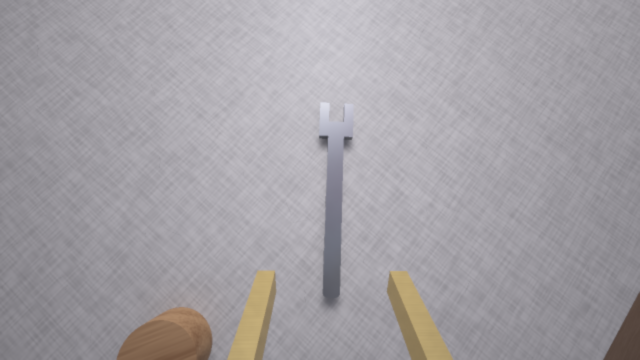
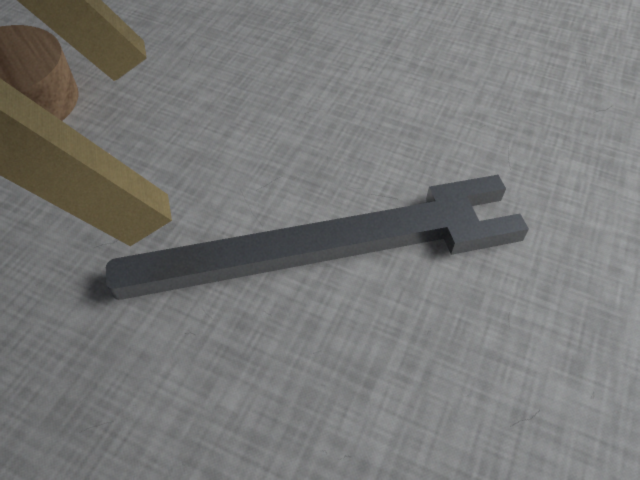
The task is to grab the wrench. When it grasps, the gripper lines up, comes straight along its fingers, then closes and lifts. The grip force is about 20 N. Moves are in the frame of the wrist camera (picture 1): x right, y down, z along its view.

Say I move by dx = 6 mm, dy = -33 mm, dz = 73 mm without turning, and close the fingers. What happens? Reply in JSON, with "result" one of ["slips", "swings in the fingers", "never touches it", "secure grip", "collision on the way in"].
{"result": "secure grip"}

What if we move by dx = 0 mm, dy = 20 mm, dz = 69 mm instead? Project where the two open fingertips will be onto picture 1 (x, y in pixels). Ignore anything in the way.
(291, 268) and (364, 268)

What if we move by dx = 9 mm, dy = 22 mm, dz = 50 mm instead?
(300, 279) and (380, 280)
